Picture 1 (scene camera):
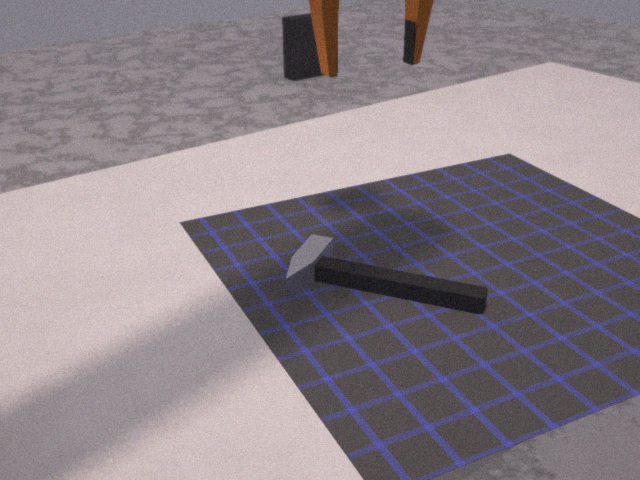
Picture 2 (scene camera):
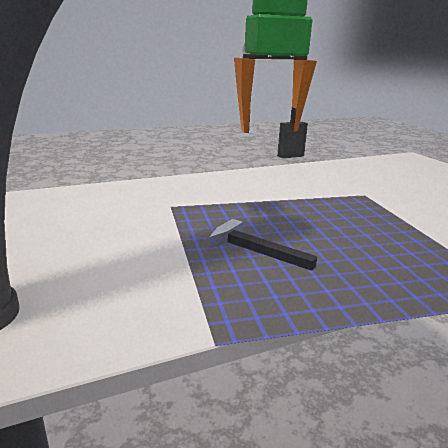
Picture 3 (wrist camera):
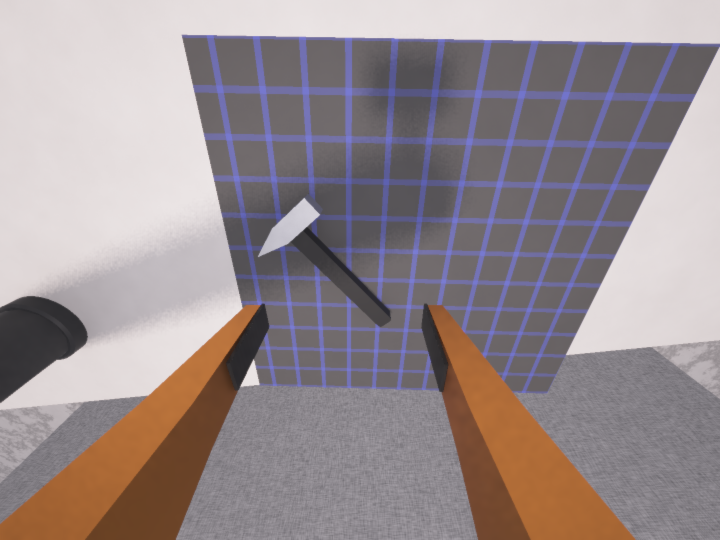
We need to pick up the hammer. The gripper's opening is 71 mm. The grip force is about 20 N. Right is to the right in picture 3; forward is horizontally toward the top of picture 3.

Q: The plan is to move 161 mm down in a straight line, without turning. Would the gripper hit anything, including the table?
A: Yes
